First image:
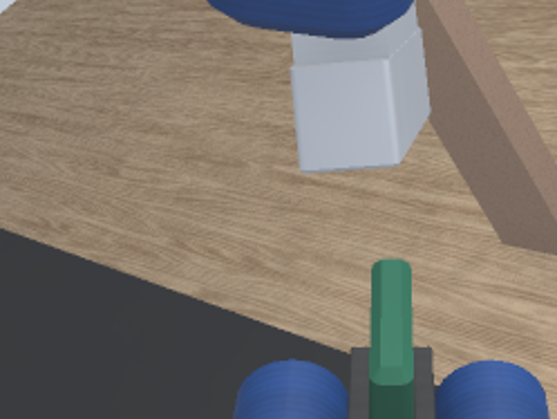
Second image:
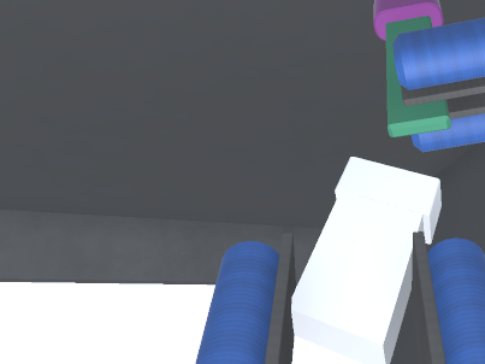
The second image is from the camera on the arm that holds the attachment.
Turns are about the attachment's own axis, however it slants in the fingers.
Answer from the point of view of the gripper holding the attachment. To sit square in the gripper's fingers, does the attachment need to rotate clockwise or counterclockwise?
clockwise
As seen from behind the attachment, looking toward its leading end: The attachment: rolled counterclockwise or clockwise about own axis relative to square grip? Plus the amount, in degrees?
6 degrees counterclockwise
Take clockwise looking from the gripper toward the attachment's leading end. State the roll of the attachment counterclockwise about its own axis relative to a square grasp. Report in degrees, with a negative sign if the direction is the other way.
6
